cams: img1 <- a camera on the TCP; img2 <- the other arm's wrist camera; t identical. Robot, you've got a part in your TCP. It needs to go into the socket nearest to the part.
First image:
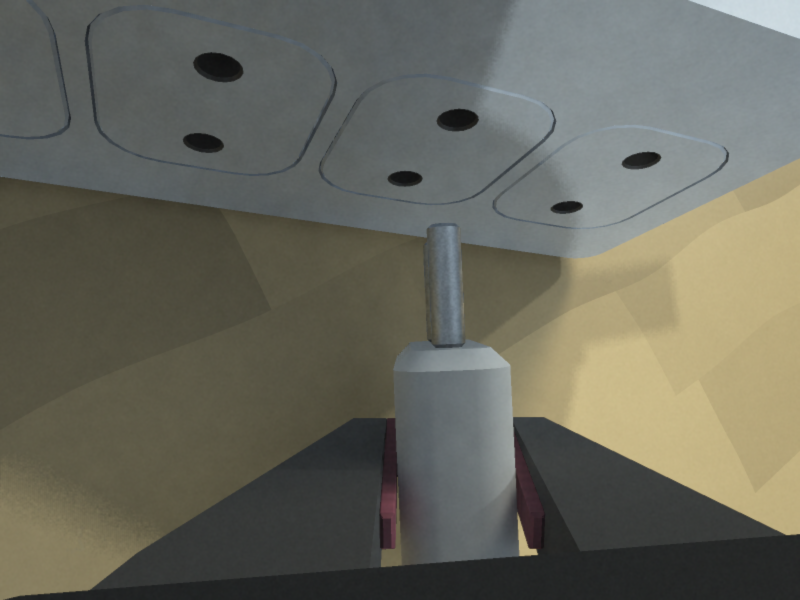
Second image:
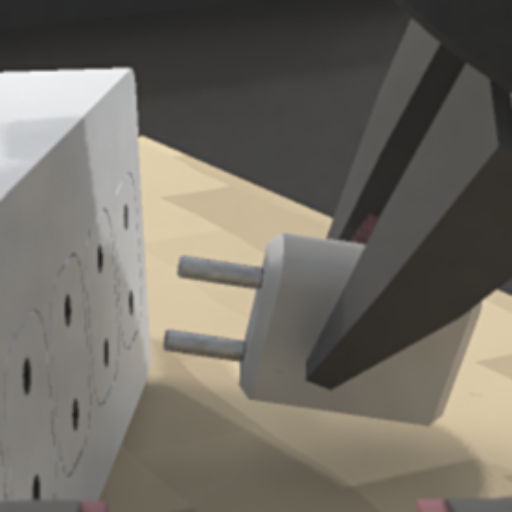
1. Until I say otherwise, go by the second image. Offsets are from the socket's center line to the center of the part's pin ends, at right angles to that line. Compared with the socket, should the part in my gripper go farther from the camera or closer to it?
It should go closer to the camera.
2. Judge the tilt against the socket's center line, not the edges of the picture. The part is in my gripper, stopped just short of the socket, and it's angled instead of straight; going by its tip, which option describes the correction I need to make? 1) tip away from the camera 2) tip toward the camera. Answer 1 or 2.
1
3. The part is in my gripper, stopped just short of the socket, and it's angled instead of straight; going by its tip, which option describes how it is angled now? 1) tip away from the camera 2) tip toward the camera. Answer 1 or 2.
2
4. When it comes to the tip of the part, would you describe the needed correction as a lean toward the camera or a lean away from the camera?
Away
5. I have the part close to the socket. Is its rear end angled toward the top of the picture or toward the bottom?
Bottom
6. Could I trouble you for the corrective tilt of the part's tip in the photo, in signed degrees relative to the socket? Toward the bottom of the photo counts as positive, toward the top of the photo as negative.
+9°
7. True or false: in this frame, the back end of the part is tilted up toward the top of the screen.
False
